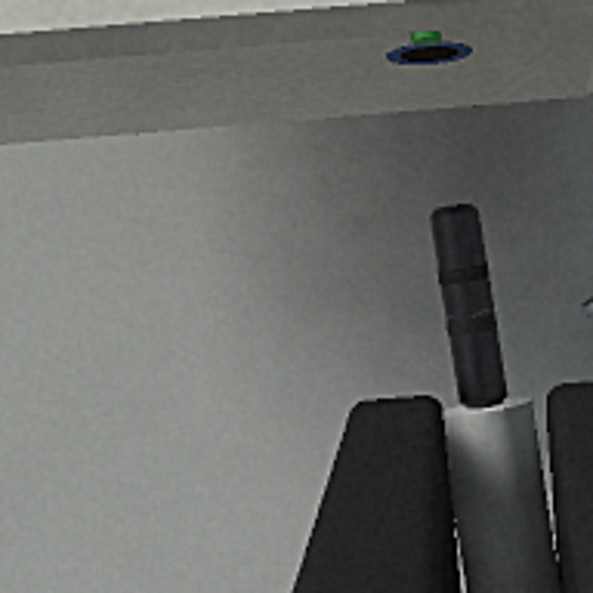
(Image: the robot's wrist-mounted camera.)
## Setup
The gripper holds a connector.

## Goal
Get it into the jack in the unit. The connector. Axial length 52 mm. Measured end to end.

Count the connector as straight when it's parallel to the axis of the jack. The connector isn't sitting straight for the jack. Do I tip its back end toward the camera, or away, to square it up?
Toward
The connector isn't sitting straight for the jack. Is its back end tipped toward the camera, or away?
Away
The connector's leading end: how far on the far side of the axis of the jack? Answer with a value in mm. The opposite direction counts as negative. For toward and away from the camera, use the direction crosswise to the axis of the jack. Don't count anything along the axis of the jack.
5.1
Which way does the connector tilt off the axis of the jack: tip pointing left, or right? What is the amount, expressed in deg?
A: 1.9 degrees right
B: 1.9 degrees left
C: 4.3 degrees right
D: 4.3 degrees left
D
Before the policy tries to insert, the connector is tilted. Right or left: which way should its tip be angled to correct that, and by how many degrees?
Right, 4.3 degrees
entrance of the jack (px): (429, 53)
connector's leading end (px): (452, 205)
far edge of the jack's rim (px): (430, 61)
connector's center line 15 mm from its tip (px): (486, 420)
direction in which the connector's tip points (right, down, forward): [-0.15, -0.96, -0.23]
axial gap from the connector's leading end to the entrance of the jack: 9.2 mm
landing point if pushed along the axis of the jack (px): (441, 71)
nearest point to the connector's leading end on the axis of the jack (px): (441, 192)
